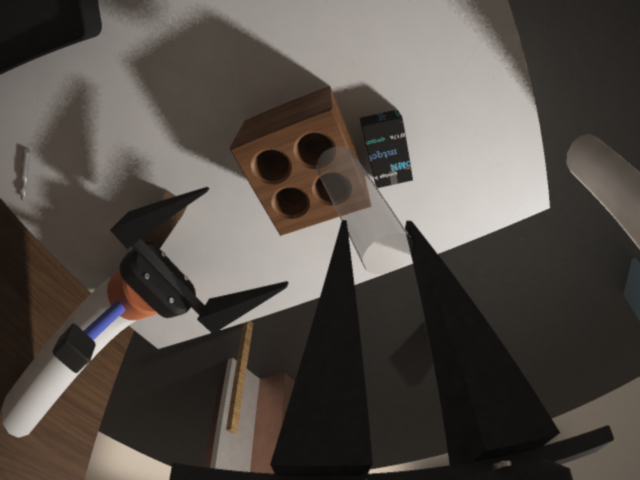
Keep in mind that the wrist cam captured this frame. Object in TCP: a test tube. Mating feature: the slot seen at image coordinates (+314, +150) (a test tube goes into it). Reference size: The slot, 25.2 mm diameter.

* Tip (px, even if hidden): (335, 163)
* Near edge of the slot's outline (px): (314, 133)
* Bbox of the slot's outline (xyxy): [296, 133, 333, 166]
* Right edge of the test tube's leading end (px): (352, 161)
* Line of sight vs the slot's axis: 24°
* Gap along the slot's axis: 30.8 mm
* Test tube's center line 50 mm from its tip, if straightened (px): (339, 210)
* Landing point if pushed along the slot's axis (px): (334, 143)
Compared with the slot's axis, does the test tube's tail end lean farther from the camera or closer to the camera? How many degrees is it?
Farther, 4°
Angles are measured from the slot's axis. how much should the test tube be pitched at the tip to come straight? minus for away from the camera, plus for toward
-4°
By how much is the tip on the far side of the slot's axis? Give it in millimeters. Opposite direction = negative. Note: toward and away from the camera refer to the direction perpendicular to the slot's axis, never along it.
-4.9
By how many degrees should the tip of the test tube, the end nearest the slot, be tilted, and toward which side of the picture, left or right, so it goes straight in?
15° to the right
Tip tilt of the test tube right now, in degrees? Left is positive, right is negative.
+15°
